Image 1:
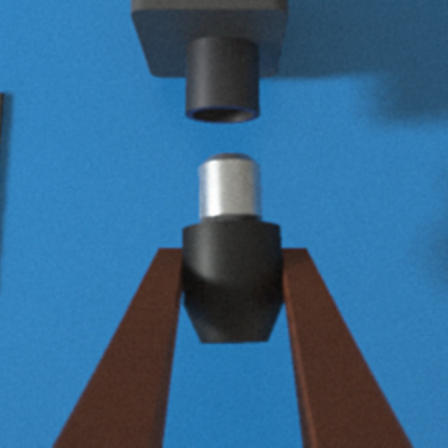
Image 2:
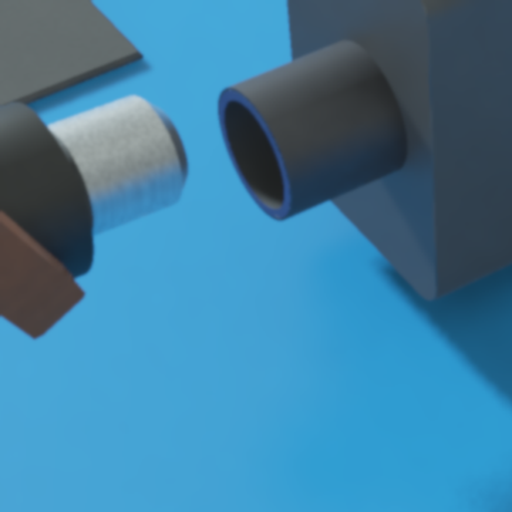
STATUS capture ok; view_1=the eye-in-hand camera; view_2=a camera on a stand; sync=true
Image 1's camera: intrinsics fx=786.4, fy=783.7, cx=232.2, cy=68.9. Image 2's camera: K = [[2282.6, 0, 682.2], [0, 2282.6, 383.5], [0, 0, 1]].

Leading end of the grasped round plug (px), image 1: [229, 158]
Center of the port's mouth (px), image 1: [222, 115]
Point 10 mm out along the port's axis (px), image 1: [222, 161]
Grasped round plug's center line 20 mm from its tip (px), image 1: [232, 260]
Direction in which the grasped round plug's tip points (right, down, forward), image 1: [-0.03, -0.93, 0.36]
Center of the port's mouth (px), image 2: [254, 154]
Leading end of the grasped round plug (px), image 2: [167, 145]
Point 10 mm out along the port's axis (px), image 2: [174, 188]
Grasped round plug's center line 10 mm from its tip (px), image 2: [82, 176]
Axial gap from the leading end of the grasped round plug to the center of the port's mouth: 10.8 mm
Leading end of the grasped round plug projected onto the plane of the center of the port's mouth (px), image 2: [256, 108]
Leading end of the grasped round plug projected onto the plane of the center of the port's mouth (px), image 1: [229, 106]
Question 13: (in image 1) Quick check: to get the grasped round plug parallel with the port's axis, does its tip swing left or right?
Right
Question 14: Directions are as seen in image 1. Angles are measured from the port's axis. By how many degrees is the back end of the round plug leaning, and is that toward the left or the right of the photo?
2°, toward the right.
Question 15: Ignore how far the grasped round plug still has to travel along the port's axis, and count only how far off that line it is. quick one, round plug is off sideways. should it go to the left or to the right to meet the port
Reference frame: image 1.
to the left
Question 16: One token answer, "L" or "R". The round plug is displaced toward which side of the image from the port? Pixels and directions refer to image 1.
R
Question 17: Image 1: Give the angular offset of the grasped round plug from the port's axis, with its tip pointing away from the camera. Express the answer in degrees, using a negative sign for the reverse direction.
4
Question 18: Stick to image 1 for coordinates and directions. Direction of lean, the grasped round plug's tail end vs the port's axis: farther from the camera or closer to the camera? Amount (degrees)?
4° closer
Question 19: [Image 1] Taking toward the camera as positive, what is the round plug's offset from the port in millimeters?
7.7 mm
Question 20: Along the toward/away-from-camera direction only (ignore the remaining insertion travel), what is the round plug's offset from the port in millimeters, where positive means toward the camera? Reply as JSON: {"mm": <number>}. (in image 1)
{"mm": 7.7}
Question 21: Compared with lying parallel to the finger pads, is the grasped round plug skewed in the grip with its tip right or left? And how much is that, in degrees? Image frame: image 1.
2° left
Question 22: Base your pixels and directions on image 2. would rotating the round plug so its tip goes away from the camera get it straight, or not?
no
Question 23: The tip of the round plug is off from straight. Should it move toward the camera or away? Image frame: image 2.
toward
